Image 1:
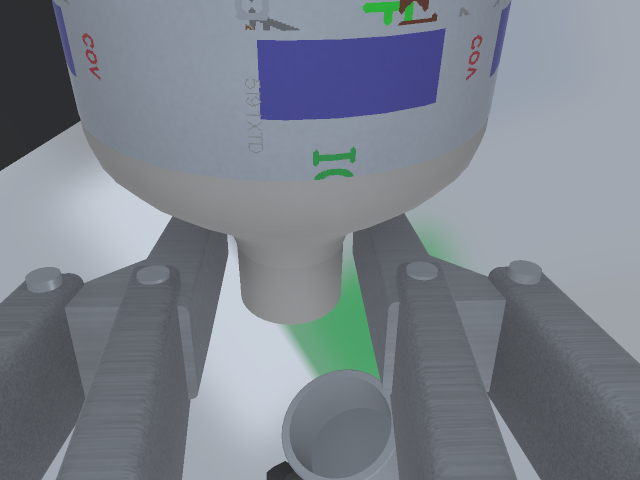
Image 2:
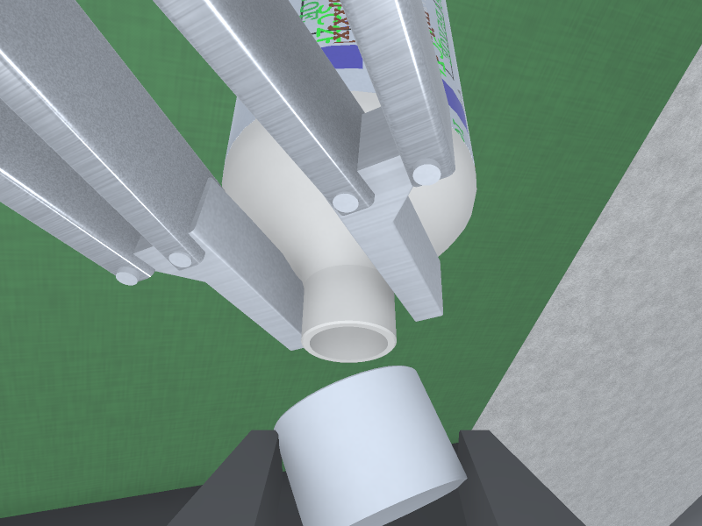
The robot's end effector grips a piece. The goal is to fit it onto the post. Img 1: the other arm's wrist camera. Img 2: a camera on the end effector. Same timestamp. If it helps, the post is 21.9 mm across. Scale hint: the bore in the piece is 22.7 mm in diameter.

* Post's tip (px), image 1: [291, 292]
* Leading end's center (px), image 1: [339, 424]
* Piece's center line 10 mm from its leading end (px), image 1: [350, 443]
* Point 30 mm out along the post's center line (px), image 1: [292, 385]
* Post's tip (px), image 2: [348, 344]
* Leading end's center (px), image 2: [347, 402]
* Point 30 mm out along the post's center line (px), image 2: [348, 483]
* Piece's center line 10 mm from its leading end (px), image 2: [369, 458]
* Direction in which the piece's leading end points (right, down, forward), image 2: [-0.37, -0.79, 0.49]
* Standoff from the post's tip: 21 mm
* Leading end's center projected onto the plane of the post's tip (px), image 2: [347, 297]
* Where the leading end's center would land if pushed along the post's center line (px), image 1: [343, 354]

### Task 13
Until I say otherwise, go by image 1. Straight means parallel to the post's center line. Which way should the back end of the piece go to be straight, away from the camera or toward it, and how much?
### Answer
Toward the camera, 13 degrees.

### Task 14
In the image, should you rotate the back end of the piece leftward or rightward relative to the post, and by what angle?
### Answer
Leftward, 17°

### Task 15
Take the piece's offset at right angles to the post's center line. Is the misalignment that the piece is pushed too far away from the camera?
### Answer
No

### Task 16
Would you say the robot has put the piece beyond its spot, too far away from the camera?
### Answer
No

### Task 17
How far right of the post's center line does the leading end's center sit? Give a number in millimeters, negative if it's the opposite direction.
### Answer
11

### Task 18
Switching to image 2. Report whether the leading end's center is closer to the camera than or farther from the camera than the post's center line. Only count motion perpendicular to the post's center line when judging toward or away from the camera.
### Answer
Closer

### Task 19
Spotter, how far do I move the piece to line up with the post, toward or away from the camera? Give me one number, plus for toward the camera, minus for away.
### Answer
-22 mm
